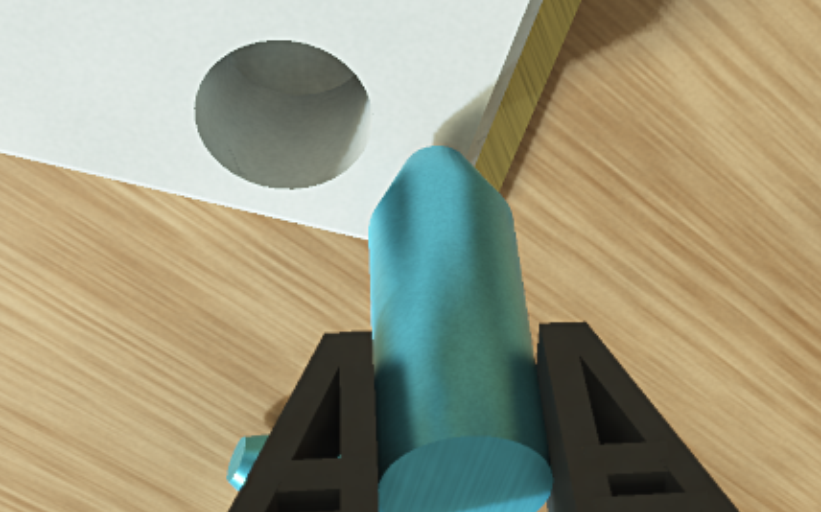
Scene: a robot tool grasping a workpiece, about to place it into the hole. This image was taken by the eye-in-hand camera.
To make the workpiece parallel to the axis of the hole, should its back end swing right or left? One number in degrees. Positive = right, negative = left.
-3.0
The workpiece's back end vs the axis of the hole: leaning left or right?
Right
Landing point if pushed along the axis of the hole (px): x=435, y=155
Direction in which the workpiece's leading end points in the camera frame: [-0.08, -0.68, 0.73]
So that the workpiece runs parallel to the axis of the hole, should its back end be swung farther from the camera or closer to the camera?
Closer
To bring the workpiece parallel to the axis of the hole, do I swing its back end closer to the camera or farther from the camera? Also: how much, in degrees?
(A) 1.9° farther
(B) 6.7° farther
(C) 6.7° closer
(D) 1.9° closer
C
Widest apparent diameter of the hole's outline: 179 px
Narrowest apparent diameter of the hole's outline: 148 px
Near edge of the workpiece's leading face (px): x=438, y=145
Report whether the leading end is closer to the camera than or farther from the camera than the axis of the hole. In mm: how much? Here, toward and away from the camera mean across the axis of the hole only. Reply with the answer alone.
Farther, 4.0 mm
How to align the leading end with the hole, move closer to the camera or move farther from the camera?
Closer
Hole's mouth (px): x=283, y=117
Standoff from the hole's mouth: 3.0 mm
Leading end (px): x=435, y=170
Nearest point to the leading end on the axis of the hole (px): x=281, y=132
